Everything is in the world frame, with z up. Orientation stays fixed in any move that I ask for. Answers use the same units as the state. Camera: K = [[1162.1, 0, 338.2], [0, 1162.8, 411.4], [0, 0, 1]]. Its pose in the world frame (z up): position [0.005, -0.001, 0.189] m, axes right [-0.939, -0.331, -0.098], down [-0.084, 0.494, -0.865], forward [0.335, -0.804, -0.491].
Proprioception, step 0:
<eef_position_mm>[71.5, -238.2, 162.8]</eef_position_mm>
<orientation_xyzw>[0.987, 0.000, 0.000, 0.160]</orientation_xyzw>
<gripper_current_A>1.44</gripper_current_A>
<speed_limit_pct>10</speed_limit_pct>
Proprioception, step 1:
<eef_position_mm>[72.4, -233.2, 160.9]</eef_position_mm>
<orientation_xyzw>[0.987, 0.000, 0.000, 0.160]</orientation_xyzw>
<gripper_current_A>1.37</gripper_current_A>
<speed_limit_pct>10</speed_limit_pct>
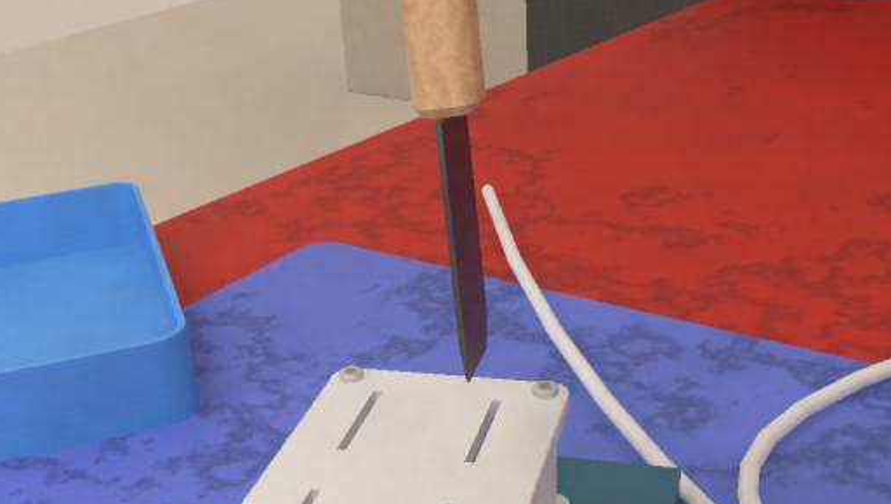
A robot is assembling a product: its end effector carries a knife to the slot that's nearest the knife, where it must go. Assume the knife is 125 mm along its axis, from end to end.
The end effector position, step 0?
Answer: [71.5, -238.2, 162.8]

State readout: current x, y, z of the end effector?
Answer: [72.4, -233.2, 160.9]

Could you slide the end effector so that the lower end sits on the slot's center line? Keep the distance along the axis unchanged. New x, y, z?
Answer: [72.3, -235.9, 160.9]
